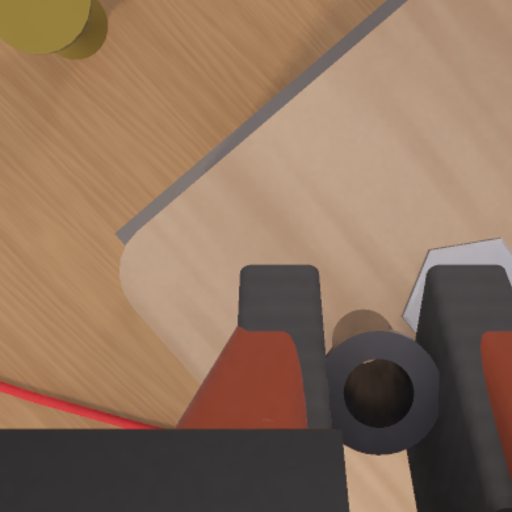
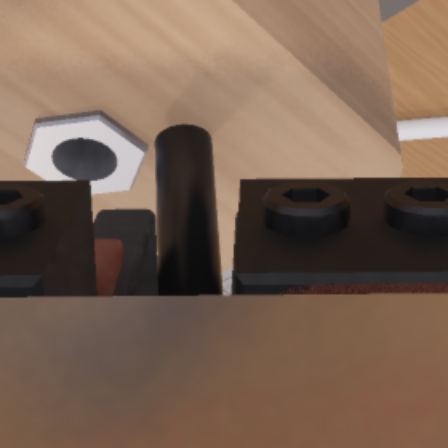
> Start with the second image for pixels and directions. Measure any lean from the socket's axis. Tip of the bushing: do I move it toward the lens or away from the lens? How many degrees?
Away from the lens, 4.3°

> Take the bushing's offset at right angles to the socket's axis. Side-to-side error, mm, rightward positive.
12 mm

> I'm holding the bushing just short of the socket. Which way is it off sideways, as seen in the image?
Right.

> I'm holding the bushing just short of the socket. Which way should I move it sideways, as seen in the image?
Left.

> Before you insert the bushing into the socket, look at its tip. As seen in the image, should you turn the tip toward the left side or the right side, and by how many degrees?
The right side, 5.6 degrees

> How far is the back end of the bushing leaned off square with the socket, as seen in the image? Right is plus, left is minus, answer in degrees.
5.6°

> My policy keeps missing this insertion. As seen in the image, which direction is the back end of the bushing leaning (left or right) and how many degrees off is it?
Right, 5.6 degrees

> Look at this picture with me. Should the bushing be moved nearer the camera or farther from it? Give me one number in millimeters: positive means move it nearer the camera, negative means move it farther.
-6 mm

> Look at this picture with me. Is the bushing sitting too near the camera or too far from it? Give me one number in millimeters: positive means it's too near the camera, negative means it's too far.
+6 mm

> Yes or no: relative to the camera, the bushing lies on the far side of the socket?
No
